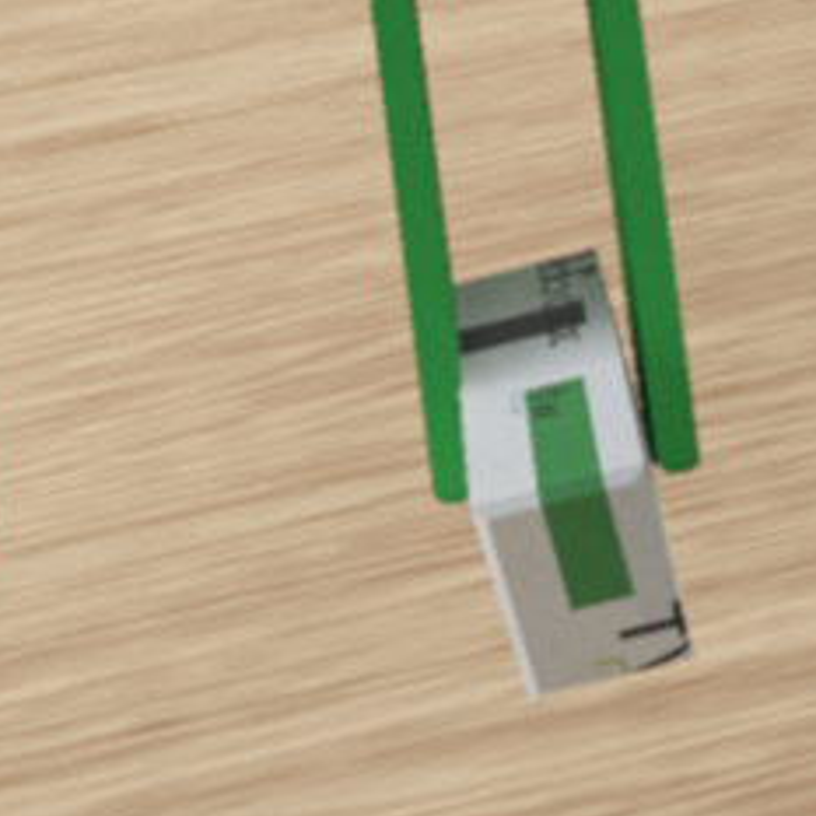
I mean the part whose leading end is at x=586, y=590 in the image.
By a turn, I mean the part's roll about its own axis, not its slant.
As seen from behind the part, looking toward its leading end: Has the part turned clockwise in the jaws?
yes

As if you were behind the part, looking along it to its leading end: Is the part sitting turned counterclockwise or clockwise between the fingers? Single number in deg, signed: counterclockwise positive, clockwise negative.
-8

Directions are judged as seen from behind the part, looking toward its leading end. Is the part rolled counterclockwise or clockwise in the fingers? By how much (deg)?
8° clockwise

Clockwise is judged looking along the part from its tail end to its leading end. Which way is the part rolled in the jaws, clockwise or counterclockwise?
clockwise
